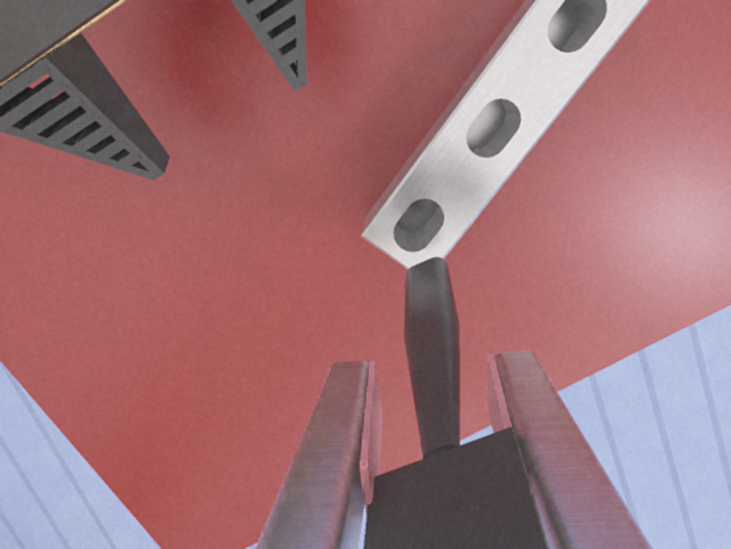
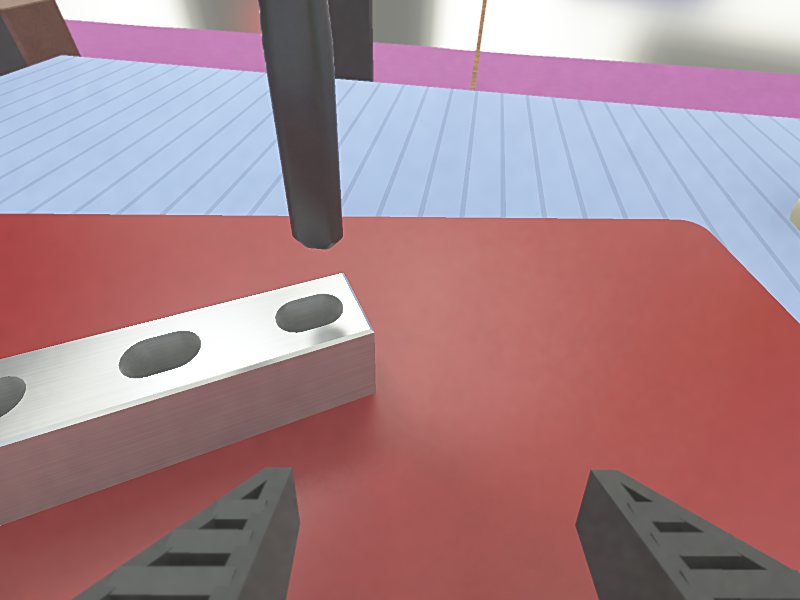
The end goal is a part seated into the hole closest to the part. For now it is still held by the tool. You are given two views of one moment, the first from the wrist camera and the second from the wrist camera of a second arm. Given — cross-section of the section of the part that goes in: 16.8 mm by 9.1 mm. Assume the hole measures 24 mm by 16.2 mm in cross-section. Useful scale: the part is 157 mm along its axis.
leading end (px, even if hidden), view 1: (426, 268)
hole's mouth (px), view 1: (418, 225)
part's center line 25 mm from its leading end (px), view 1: (428, 291)
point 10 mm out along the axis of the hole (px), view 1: (419, 231)
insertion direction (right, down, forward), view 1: [0.05, -0.30, 0.95]
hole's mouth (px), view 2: (309, 312)
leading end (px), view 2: (318, 243)
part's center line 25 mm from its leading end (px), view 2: (311, 174)
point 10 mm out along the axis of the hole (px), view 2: (306, 291)
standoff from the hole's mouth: 21.2 mm
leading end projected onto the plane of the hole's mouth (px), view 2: (324, 290)
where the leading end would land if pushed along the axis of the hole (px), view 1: (424, 253)
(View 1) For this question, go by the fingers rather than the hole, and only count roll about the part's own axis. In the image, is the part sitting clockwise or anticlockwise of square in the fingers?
anticlockwise
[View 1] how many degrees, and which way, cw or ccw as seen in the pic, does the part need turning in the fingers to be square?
20° cw
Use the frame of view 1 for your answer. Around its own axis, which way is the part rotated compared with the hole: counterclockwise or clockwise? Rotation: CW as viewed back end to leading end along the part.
clockwise
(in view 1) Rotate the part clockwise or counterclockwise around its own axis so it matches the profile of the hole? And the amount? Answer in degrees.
28 degrees counterclockwise
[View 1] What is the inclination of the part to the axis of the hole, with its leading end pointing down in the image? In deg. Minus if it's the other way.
-1
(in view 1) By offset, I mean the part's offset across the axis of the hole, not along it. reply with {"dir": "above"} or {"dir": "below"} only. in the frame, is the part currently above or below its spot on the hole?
{"dir": "below"}
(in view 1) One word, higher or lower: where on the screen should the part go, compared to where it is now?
higher
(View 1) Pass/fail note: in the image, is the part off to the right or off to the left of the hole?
Off to the right
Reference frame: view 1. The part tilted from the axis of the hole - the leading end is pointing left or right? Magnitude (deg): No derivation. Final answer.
1 degree right
